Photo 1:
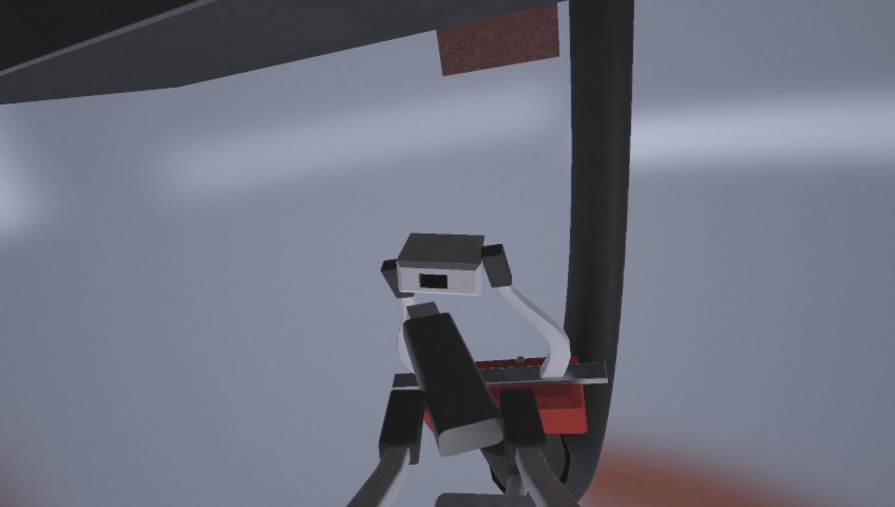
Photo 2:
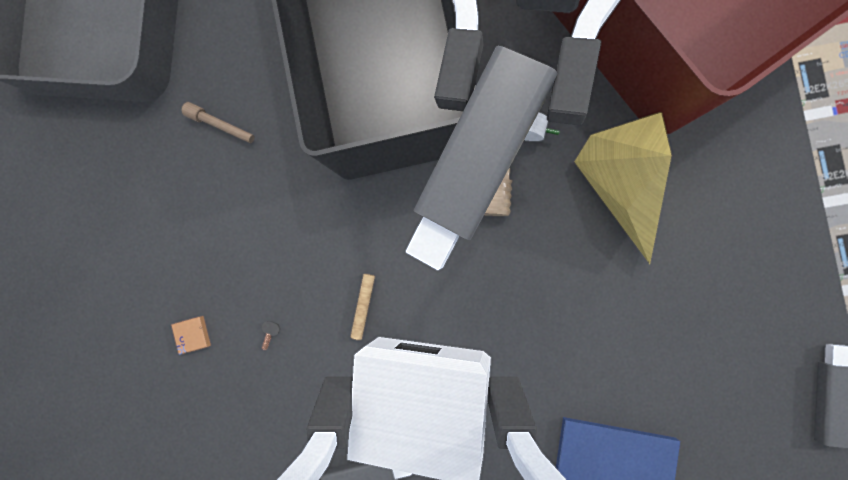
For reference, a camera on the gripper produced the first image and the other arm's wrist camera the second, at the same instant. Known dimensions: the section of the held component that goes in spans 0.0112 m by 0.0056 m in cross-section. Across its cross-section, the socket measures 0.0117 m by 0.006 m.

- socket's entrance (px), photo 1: (433, 281)
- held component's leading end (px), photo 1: (420, 309)
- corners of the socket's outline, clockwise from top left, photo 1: (420, 274), (446, 276), (446, 287), (420, 286)
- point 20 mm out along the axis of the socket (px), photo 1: (425, 306)
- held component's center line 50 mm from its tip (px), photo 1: (458, 404)
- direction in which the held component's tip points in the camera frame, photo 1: [-0.27, -0.45, 0.85]
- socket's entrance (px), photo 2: (418, 348)
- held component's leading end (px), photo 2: (423, 260)
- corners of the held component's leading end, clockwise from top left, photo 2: (406, 252), (410, 251), (441, 268), (437, 270)
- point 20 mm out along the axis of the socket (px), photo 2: (423, 280)
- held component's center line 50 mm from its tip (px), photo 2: (505, 104)
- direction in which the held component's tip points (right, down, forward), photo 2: [-0.45, 0.88, 0.14]
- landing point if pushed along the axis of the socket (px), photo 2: (417, 346)
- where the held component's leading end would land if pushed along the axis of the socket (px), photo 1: (431, 277)
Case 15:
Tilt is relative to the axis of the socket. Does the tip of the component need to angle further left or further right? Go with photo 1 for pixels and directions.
Further right
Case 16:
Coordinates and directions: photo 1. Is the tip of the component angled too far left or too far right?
Too far left
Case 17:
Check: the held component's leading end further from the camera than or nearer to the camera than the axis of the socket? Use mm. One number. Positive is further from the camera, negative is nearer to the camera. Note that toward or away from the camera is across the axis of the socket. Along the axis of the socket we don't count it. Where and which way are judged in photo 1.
-1.8
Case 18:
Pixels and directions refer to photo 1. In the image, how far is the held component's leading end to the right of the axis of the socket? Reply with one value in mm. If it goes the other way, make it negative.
-1.3
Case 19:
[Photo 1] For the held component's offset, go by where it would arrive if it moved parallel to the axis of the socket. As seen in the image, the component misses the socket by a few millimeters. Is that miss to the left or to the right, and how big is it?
To the left, 1.3 mm
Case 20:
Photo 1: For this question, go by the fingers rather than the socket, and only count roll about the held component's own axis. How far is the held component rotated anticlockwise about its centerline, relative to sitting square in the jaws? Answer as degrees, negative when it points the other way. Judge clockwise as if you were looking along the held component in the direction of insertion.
0
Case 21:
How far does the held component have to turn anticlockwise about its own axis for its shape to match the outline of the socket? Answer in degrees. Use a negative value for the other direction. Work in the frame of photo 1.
0
